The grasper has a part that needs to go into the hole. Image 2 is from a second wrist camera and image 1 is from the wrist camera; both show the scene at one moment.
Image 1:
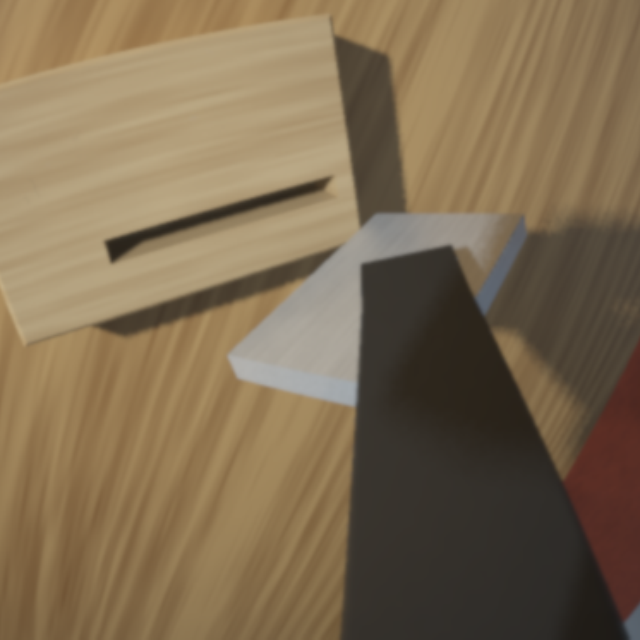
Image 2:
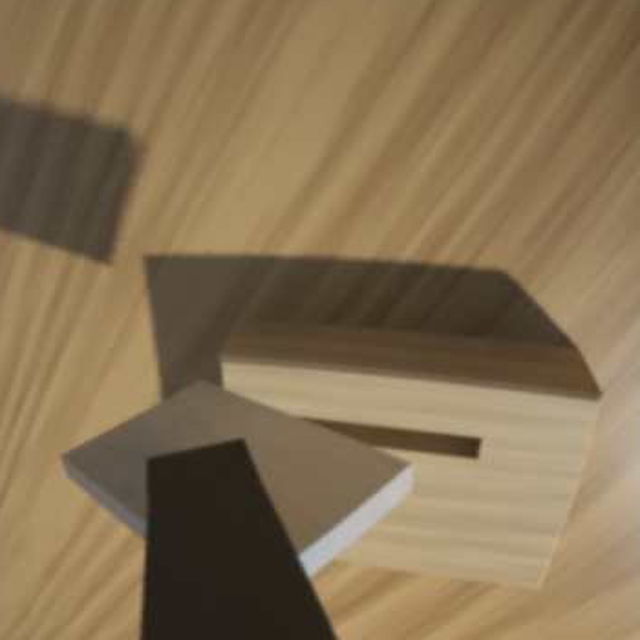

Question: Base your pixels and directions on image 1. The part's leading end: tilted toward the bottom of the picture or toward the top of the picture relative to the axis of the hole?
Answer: Down
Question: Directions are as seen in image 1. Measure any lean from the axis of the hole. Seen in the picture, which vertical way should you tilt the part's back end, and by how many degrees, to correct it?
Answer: Down, 9°
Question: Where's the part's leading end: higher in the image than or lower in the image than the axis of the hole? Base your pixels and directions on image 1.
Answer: Lower
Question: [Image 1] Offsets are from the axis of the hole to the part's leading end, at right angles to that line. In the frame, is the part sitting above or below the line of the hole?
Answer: Below
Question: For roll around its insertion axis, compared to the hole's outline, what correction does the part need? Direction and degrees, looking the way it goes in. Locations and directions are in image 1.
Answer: Clockwise 6°
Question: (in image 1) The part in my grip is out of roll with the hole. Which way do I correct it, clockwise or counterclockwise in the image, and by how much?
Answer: Clockwise, by 6°.
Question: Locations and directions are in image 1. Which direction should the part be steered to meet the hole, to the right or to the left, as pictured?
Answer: It should be steered to the left.
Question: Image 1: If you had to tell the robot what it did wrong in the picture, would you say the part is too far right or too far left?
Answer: I'd say it's too far right.
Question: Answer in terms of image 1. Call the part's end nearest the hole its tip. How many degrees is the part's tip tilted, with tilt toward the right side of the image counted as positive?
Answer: -30°
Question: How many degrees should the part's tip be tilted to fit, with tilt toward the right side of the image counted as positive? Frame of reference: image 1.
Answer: 30°
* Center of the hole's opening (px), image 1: (226, 217)
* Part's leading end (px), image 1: (316, 284)
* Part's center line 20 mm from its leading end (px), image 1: (389, 290)
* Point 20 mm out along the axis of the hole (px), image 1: (247, 239)
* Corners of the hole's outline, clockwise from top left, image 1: (103, 240), (334, 174), (338, 197), (110, 264)
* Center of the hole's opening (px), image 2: (360, 434)
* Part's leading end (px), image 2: (293, 426)
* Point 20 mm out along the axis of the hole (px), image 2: (350, 479)
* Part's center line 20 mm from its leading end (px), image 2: (225, 469)
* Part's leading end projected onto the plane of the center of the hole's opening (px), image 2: (312, 379)
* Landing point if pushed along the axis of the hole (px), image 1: (283, 253)
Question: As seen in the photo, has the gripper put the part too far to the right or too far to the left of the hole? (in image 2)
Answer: It has put it too far to the left.
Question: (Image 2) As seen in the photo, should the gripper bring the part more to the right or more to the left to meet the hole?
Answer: It should bring it more to the right.
